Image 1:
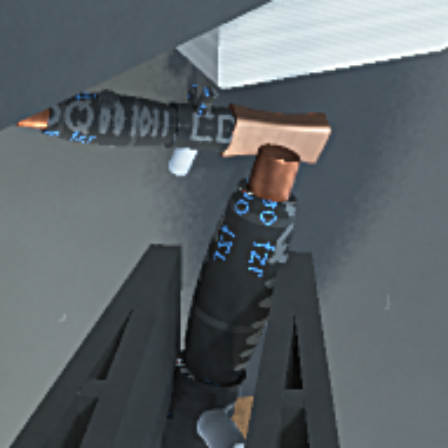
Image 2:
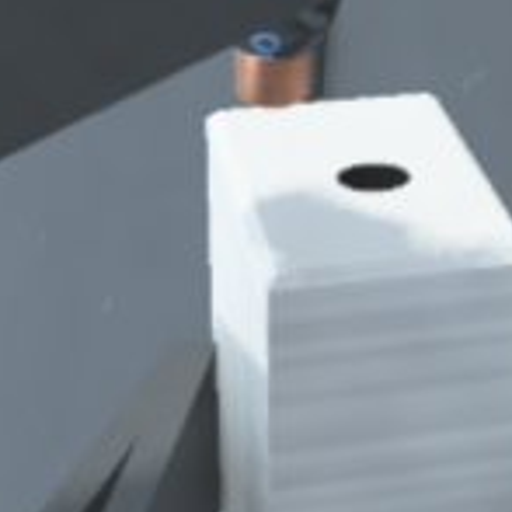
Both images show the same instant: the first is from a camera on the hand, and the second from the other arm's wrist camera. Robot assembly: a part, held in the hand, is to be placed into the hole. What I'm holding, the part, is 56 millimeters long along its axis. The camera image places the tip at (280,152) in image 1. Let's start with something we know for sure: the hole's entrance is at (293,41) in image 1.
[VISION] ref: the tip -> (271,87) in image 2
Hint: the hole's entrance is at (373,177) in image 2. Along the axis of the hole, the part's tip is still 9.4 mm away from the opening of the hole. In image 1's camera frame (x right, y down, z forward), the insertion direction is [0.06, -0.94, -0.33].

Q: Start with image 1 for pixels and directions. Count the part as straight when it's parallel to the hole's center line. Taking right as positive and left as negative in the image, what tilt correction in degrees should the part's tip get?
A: -15°
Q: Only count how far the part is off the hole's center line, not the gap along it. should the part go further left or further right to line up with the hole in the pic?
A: further right
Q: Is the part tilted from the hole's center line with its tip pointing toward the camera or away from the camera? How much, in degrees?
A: away, 6°
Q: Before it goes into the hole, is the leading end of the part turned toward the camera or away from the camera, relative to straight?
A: away
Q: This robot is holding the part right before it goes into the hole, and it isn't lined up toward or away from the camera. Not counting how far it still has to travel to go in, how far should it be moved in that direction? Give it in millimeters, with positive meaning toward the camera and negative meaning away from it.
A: -9 mm
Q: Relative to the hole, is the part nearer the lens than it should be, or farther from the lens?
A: Nearer
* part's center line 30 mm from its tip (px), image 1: (203,390)
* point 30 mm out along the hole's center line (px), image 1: (285,270)
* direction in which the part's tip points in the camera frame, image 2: [-0.14, 0.83, 0.53]
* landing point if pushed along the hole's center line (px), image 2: (273,219)
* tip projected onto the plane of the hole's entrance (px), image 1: (282,74)
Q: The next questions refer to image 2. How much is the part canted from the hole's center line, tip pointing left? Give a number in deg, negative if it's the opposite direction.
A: 4
